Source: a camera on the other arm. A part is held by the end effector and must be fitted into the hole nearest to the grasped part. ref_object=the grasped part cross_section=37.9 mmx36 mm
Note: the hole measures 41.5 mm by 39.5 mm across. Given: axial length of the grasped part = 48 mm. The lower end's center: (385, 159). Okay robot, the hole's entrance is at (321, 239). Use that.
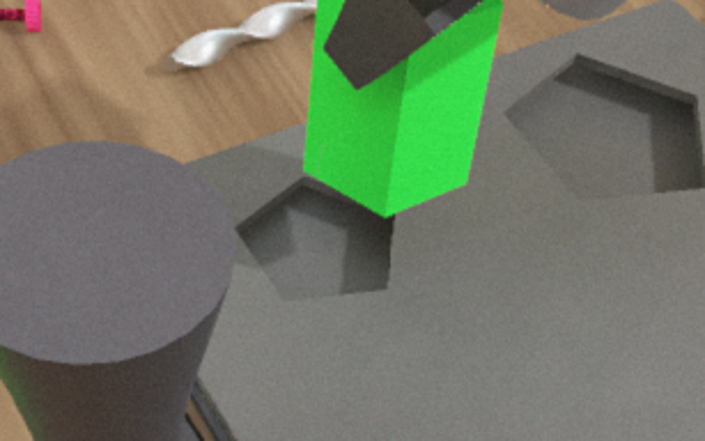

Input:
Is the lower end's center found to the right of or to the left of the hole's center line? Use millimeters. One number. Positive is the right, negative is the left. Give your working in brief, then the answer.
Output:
Lower end at (385, 159), hole at (321, 239)
Gap along the axis ≈ 25.0 mm
Pushed straight in, it lands at (372, 229)
Its miss has a component of 49.1 px to the right
Scale that way ≈ 4.01 px/mm
Offset = 49.1 / 4.01 = 12.2 mm
Answer: 12.2

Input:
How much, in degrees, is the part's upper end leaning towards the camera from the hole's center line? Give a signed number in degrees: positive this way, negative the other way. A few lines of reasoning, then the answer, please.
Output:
Lower end at (385, 159)
20 mm back along its center line: (394, 90)
If it were straight, that would be at (396, 96)
The difference has a component of 6.3 px further from the camera
At about 3.08 px/mm, that's 6.3 / 3.08 = 2.0 mm
Its upper end leans asin(2.0 / 20) = 6° that way, so its lower end points nearer to the camera
Answer: -6

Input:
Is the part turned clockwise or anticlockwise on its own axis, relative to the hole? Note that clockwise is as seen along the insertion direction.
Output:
anticlockwise

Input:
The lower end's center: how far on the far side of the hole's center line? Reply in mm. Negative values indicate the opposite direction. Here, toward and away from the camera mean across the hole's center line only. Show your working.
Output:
Lower end at (385, 159), hole at (321, 239)
Gap along the axis ≈ 25.0 mm
Pushed straight in, it lands at (372, 229)
Its miss has a component of 18.0 px further from the camera
Scale that way ≈ 3.03 px/mm
Offset = 18.0 / 3.03 = 5.9 mm
Answer: 5.9
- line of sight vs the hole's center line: 41°
